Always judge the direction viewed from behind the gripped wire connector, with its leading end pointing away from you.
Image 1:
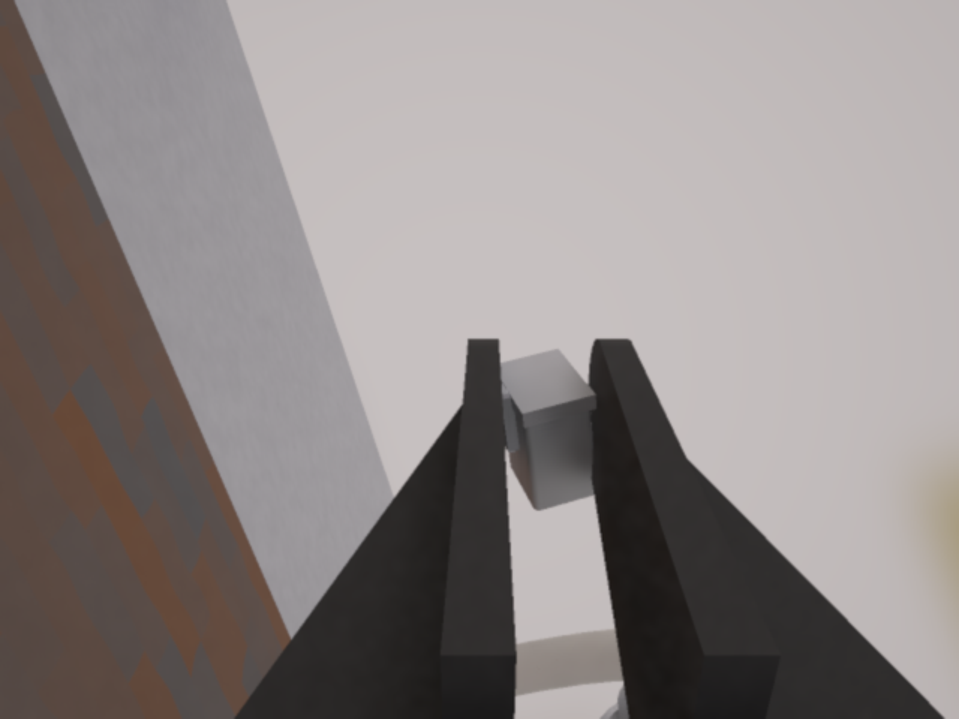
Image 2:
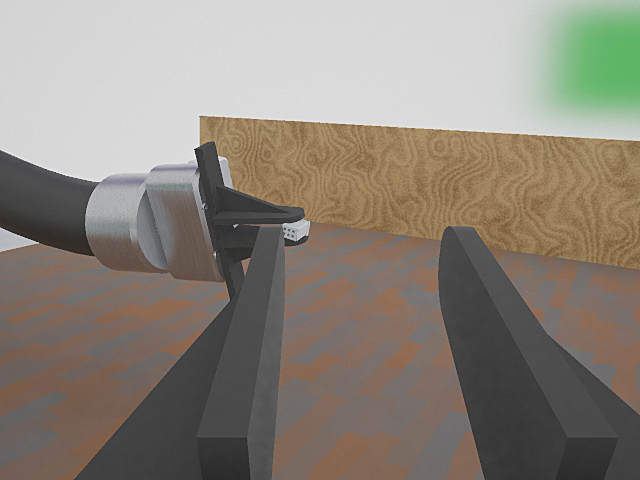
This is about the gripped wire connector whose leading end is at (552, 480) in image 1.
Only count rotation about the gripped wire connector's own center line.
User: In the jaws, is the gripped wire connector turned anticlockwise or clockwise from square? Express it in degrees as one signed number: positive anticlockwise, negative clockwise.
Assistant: 15.7
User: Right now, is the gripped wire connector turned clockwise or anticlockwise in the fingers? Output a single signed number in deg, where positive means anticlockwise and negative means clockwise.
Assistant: 15.7
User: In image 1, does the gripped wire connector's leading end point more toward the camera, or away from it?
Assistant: away
